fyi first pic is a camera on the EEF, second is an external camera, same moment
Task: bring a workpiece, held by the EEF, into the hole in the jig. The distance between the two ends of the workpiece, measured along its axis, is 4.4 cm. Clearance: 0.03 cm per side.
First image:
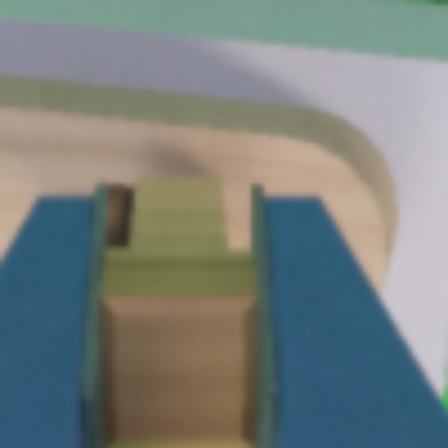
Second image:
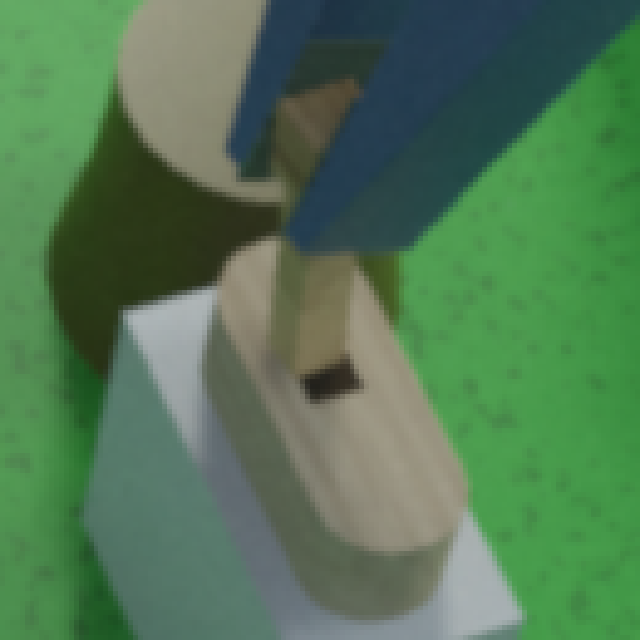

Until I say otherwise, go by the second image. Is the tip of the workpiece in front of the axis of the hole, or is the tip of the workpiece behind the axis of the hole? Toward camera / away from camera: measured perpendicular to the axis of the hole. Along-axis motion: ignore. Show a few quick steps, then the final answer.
The second image: tip at (304, 351), hole at (326, 372)
The first image: tip at (179, 218), hole at (140, 231)
Let g be the gap along the axis, d the offset away from the second image's camera, and s the offset to the right in the second image
s ≈ -3.4 mm
In the second image it looks 1.9 mm out along the axis: 0.56 g + 0.83 d = 1.9
In the first image it looks 1.8 mm across the axis (right is positive): 1.0 d + 0.01 s = 1.8
Solving: g = 0.7 mm, d = 1.8 mm
Final answer: behind
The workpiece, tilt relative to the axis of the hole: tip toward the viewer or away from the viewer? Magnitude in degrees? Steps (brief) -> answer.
If it were straight, the workpiece would be seen about 34° from end-on
It's seen about 42° from end-on
Its back end leans 42 - 34 = 8° away from the viewer, so its tip points toward the viewer
Final answer: toward, 8°
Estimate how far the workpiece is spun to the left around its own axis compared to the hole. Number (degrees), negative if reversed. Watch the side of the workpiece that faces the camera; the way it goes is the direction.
-4
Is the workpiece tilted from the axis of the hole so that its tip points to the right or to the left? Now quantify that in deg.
right, 5°
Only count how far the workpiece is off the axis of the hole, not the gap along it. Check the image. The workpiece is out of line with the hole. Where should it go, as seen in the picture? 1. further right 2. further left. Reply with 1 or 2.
1
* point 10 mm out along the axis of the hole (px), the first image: (117, 257)
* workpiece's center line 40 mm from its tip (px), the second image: (331, 132)
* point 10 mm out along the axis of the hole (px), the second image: (337, 330)
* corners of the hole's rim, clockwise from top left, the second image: (286, 356), (341, 340), (366, 388), (310, 405)
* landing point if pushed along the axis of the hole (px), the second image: (303, 354)
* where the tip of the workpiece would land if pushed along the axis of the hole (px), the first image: (180, 216)
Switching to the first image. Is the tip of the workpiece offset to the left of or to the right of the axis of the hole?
right
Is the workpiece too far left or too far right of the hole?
right
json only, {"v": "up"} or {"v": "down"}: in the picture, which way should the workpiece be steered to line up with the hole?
{"v": "down"}
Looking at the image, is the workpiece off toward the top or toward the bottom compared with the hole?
It's off toward the top of the image.
